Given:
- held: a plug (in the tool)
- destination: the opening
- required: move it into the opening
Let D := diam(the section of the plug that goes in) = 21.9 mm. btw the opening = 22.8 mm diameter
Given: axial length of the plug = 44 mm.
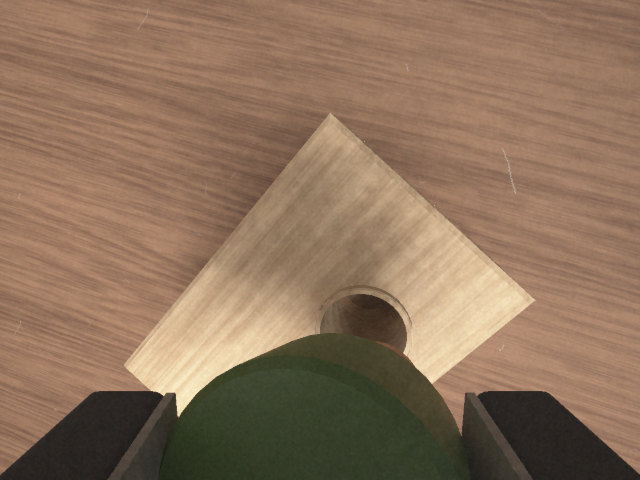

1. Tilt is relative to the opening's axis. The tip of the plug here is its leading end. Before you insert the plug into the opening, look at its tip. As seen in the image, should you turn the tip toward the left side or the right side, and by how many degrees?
The left side, 9 degrees

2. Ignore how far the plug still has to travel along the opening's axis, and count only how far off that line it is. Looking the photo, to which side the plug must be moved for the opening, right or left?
Left

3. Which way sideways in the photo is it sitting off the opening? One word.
right

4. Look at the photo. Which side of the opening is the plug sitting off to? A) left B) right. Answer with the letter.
B

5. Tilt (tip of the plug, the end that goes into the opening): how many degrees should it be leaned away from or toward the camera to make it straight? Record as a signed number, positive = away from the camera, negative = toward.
-18°

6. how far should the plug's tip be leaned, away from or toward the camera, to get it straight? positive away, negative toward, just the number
-18°
